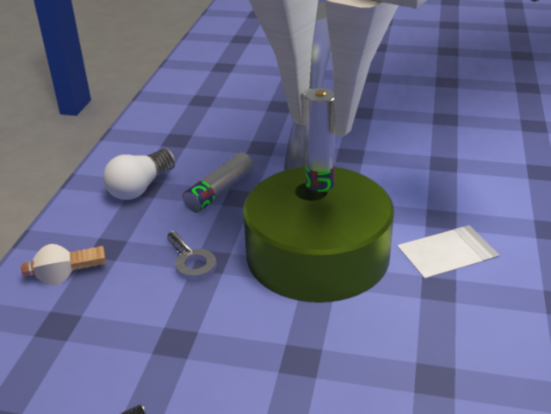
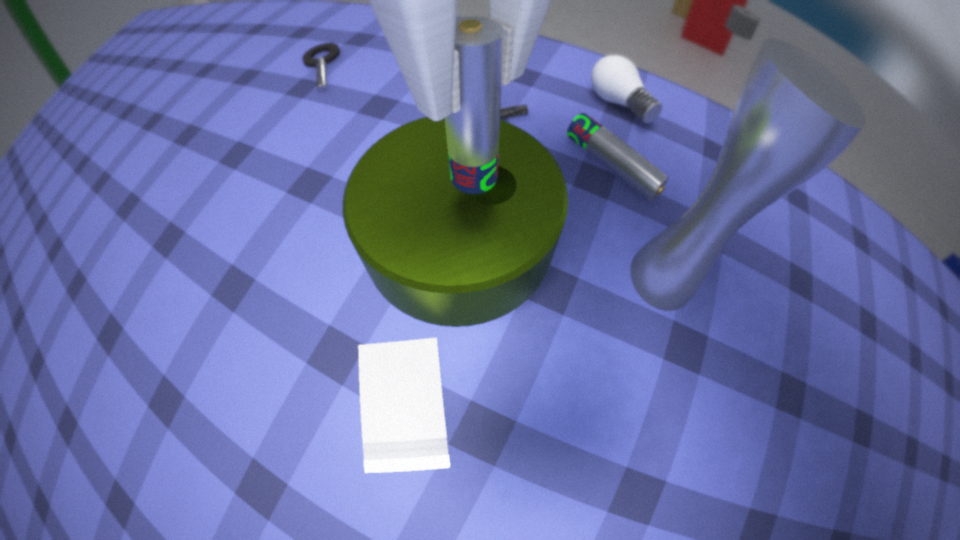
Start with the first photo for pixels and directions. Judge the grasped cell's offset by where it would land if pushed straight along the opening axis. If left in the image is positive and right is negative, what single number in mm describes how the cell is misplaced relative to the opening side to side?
-4.5 mm
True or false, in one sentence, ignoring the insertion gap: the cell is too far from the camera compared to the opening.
False, it is not too far from the camera.
